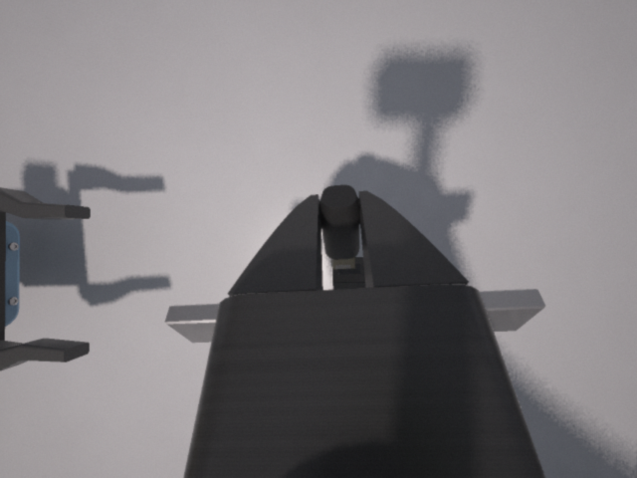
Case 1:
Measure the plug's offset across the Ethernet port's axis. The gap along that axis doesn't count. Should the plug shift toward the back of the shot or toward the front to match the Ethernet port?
Toward the back

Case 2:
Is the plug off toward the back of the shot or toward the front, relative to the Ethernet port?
Toward the front

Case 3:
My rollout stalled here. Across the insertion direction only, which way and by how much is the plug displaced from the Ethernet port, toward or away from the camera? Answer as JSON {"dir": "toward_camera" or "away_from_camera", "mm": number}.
{"dir": "toward_camera", "mm": 3.9}

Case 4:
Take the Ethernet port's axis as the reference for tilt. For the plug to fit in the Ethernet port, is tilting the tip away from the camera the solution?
No

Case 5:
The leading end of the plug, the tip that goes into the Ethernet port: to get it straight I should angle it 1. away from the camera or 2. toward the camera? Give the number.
2

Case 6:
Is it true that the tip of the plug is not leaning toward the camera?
Yes

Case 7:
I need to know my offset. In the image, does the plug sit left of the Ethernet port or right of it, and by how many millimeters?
Left of it, 3.5 mm
